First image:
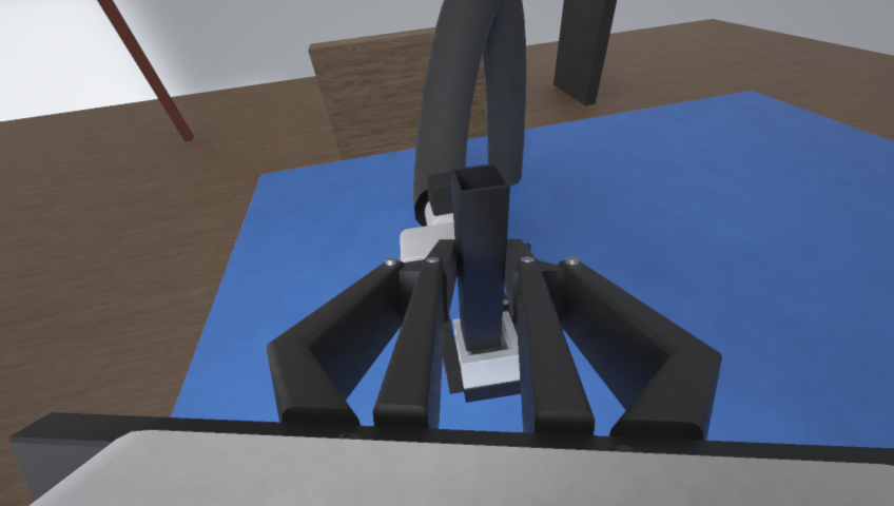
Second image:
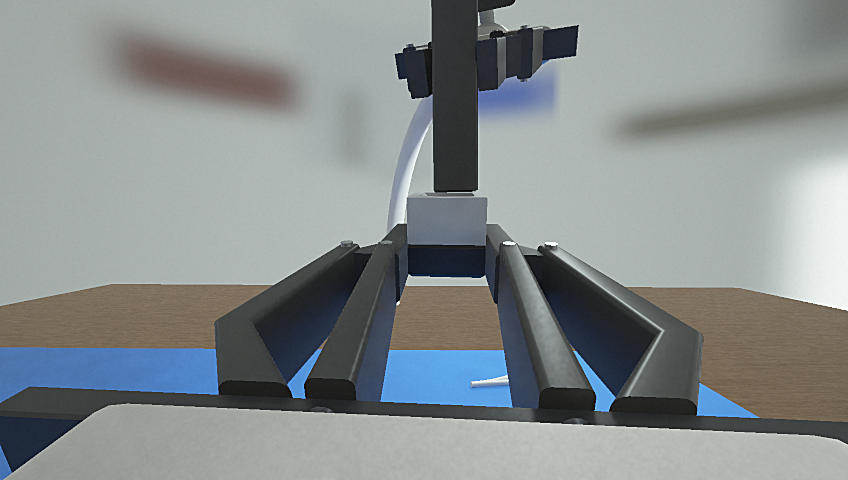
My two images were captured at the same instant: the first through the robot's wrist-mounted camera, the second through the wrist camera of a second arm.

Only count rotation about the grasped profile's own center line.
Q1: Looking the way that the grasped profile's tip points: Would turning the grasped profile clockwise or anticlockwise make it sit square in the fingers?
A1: clockwise
